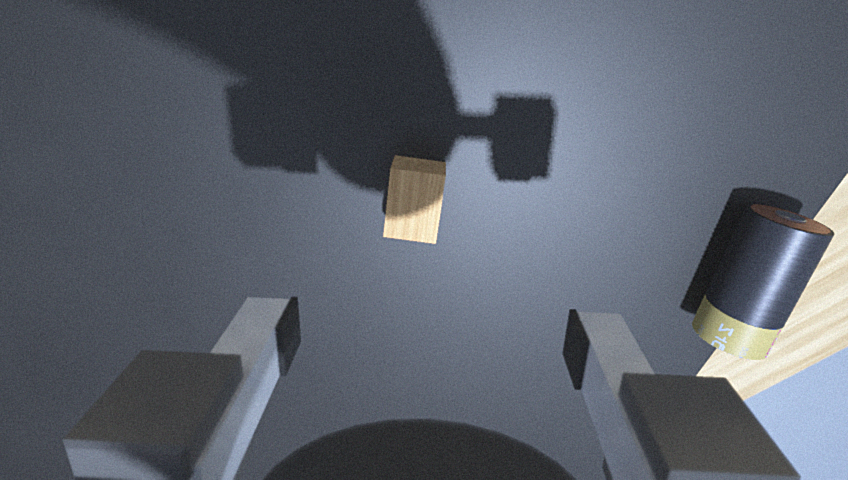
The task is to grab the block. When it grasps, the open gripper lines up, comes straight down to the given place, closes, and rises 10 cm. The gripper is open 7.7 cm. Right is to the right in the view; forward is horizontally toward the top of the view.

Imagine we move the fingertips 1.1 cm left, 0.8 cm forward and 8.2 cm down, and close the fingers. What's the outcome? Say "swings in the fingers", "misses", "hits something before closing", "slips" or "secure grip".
secure grip
